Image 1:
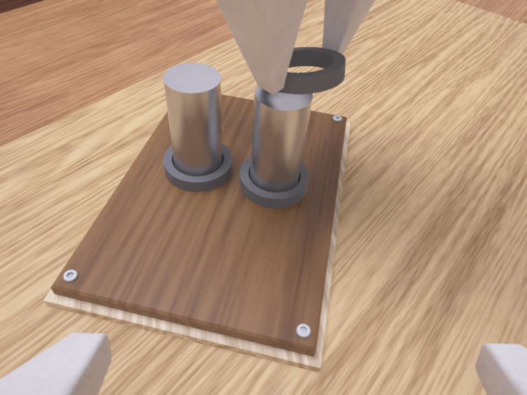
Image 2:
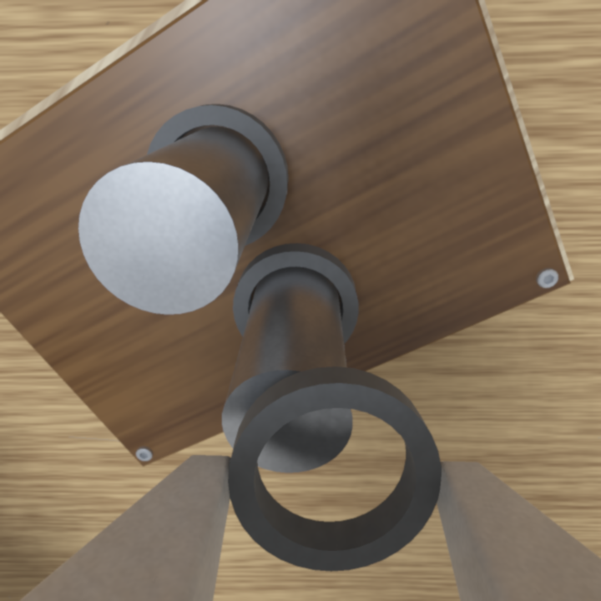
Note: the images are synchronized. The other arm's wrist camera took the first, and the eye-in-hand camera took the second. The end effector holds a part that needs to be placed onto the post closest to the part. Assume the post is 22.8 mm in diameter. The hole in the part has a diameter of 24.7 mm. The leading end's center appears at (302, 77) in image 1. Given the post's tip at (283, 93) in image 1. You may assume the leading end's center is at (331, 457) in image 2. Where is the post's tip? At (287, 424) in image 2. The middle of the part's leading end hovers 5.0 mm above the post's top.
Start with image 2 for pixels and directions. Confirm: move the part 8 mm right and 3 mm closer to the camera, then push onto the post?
Not yet. That move goes the wrong way. Tilt the part's rear end 2.3° left and 12.2° farther from the camera, pivoting on its leading end. Move the part 8 mm left and 3 mm closer to the camera. Then guide it straight on.

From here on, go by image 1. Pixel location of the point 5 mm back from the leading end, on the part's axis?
(302, 64)

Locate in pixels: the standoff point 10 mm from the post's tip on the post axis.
(286, 70)

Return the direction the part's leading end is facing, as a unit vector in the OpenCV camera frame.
[0.07, 0.79, 0.60]

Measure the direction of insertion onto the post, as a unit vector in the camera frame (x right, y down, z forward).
[-0.06, 0.68, 0.73]

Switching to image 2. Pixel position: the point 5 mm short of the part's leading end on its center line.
(334, 475)

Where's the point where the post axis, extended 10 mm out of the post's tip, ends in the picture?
(283, 468)

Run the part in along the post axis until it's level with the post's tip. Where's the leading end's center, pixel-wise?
(330, 436)

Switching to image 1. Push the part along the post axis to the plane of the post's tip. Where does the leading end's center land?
(300, 88)

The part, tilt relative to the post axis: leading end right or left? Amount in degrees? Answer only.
8.8° right

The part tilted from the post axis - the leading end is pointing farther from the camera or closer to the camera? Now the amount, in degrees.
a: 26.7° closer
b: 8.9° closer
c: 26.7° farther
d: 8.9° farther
b

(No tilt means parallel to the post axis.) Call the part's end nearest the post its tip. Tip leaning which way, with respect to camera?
Toward the camera.
